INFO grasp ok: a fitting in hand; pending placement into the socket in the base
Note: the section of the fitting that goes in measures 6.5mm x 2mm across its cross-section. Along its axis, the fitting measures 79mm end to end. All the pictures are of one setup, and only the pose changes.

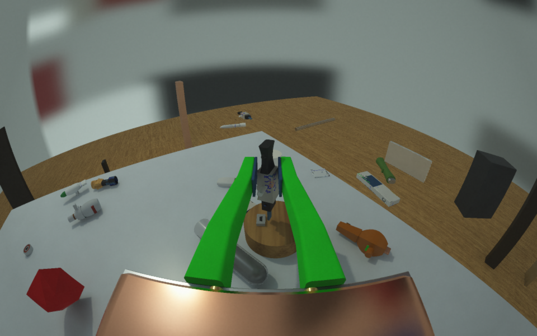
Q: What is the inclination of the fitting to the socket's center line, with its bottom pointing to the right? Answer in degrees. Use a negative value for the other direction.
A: 1
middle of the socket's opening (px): (260, 218)

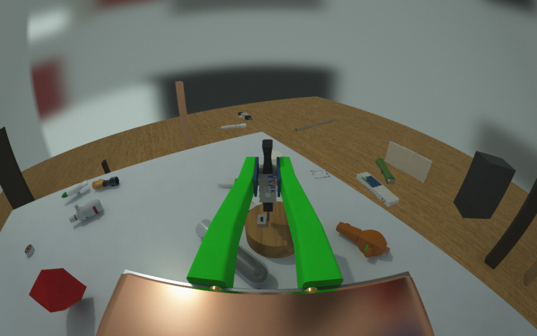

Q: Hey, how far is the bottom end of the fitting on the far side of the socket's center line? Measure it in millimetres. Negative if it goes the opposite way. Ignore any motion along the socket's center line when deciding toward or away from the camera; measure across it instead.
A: -2.5

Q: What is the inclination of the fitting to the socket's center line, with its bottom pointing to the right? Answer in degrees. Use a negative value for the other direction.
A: 0
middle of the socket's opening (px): (261, 219)
